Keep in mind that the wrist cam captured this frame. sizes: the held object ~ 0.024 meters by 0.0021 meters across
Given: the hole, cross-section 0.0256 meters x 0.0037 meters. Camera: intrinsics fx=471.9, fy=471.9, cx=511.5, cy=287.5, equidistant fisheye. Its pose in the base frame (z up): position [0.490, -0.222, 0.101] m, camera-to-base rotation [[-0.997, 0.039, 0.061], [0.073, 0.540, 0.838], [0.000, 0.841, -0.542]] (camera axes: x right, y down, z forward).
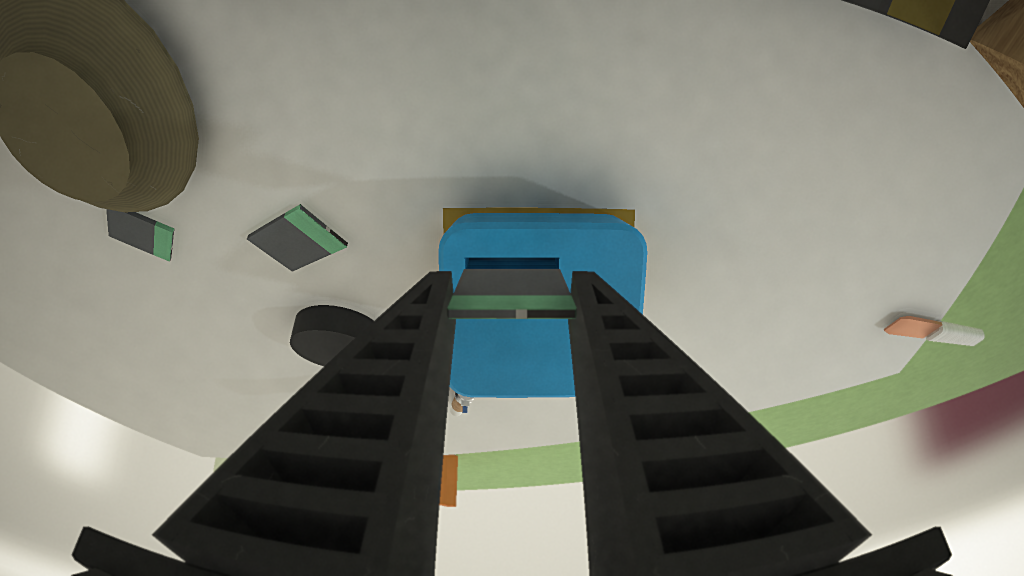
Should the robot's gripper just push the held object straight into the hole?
Yes. It's lined up and straight, so slide it straight in.
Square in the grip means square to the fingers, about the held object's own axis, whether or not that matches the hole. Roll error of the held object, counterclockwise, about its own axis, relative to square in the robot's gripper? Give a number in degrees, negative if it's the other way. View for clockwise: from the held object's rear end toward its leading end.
0
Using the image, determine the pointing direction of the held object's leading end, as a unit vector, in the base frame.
[0.05, 0.66, -0.75]
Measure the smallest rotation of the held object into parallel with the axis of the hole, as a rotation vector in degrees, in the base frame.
[0, 0, 0]
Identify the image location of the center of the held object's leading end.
(511, 272)
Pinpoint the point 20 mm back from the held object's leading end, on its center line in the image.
(511, 295)
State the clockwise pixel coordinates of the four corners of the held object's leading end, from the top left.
(464, 268), (559, 268), (559, 276), (464, 276)
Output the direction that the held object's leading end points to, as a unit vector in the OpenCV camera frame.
[0.00, -0.27, 0.96]
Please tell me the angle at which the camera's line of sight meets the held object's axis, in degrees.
14°
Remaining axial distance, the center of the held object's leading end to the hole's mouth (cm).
Hard to tell from nearly end-on: about 0.00 to 1.40 cm. A look from the side would help.
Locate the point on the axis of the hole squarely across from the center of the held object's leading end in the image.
(512, 272)
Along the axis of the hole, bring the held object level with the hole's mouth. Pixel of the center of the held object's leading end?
(511, 264)
